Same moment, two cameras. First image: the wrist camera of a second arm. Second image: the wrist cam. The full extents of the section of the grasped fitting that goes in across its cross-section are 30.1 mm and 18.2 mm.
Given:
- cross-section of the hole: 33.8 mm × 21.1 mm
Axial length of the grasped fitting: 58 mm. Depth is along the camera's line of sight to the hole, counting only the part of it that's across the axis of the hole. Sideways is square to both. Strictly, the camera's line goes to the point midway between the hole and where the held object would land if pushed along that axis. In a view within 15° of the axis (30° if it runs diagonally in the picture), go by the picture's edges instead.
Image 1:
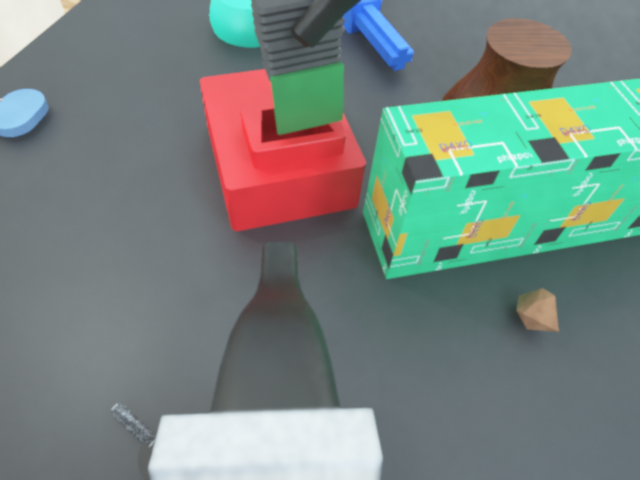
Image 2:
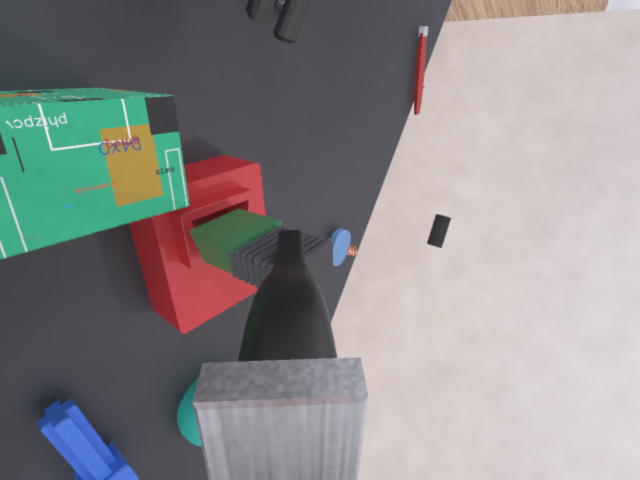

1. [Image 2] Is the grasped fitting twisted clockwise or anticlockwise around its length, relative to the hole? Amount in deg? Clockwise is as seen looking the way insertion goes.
0°

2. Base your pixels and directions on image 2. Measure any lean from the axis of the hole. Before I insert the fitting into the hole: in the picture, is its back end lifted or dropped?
Lifted

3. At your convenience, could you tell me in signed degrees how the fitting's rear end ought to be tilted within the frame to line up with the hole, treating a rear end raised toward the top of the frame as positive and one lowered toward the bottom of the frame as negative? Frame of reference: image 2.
-4°

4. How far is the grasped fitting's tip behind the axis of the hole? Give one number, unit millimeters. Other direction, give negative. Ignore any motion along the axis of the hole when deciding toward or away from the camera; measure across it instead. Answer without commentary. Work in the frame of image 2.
-4.3

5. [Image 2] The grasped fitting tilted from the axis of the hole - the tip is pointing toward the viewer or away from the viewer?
Toward

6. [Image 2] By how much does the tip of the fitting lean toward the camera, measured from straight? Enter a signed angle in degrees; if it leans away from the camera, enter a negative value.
3°

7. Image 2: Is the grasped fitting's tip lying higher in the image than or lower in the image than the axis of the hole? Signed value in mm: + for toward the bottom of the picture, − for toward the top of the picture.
4.5

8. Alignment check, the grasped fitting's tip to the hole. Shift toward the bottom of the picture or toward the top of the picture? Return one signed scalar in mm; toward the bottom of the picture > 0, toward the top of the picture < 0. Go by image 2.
-4.5
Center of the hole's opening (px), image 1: [292, 121]
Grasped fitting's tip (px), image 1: [305, 114]
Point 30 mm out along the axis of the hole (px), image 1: [292, 64]
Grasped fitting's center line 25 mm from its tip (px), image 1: [302, 68]
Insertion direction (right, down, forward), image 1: [-0.05, 0.58, 0.81]
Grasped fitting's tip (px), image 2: [217, 235]
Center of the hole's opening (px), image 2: [224, 229]
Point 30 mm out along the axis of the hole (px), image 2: [264, 246]
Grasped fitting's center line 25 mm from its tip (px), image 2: [253, 248]
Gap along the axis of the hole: 2.2 mm
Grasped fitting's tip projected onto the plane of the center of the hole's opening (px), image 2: [214, 234]
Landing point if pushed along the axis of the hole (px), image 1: [305, 118]

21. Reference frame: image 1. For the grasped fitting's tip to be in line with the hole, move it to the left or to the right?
Left

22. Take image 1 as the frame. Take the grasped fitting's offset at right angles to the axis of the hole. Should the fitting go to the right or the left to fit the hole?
It should go to the left.
